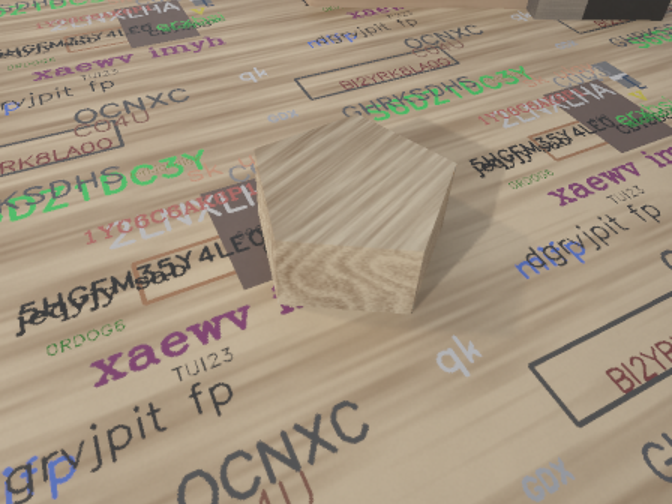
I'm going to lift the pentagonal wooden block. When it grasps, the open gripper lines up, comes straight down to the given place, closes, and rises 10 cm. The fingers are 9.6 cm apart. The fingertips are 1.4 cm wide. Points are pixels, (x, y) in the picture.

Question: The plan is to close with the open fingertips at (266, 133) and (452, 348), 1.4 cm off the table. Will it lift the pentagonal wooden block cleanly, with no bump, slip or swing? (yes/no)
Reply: yes
